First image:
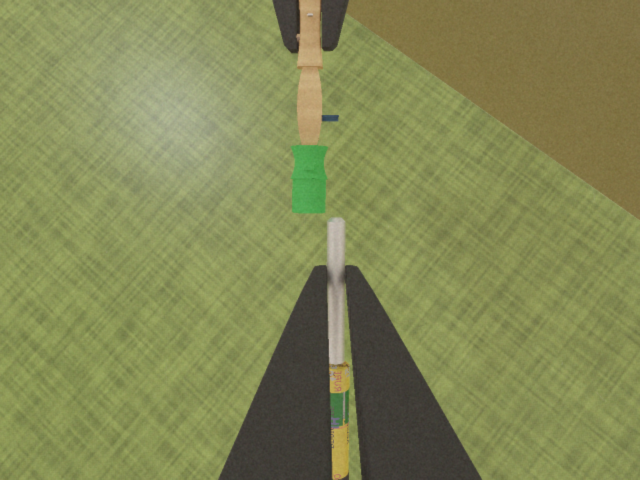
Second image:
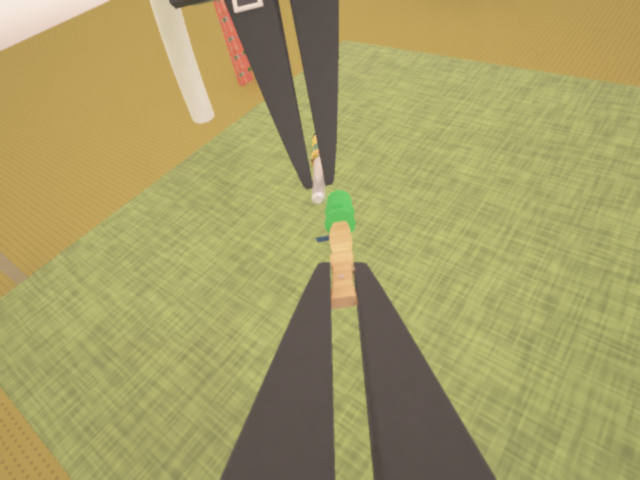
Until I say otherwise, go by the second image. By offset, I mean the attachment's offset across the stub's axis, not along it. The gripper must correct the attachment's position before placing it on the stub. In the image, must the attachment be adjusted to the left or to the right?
To the left
